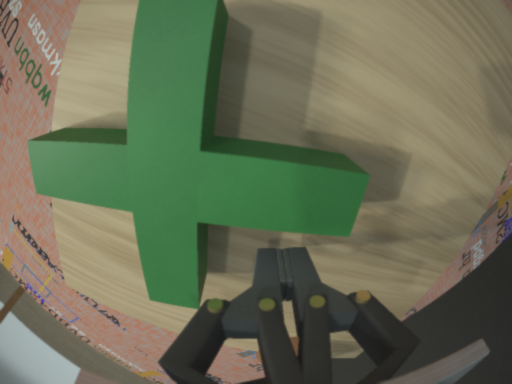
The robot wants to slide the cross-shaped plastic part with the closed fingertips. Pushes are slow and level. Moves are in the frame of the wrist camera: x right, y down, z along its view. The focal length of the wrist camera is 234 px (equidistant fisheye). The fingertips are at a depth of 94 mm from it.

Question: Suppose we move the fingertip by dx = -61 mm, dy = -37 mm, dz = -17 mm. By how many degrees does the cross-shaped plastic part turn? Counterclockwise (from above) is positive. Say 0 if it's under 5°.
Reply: -23

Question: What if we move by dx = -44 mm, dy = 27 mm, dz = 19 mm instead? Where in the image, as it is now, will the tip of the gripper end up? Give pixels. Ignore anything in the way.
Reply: (192, 294)

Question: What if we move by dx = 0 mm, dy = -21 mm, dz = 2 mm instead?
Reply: (281, 207)
